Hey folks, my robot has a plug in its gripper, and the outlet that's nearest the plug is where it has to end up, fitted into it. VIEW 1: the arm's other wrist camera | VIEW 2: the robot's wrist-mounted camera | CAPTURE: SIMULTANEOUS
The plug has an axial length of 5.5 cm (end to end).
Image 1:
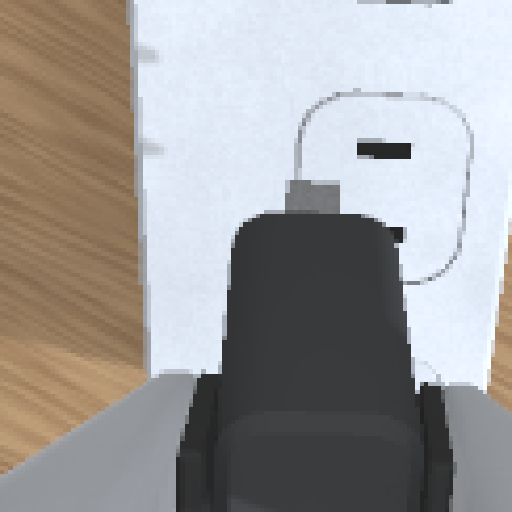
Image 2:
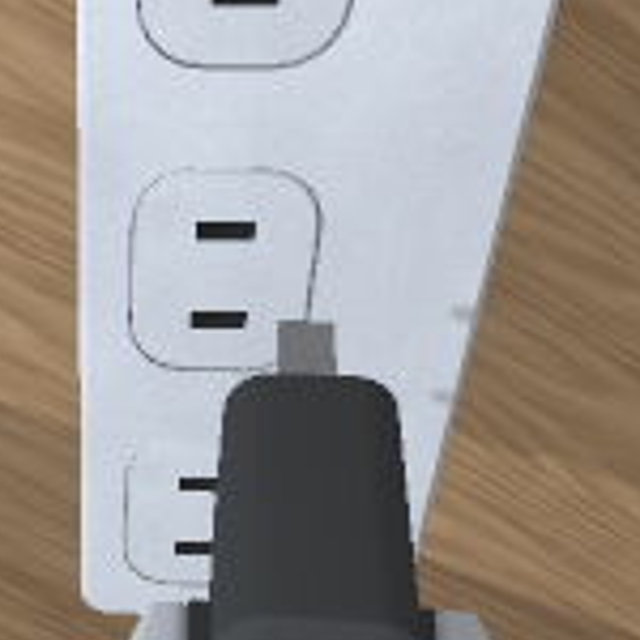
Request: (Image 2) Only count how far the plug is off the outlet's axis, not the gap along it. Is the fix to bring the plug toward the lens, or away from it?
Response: Toward the lens, 3.8 mm.

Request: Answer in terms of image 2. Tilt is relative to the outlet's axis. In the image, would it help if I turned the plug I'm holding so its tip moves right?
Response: No

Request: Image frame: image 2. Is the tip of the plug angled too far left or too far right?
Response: Too far right

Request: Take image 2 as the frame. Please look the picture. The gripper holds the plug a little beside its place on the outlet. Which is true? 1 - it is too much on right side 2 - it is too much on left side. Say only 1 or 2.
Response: 1

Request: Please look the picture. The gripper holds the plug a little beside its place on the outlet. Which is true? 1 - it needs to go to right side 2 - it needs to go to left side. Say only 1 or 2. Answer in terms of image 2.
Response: 2
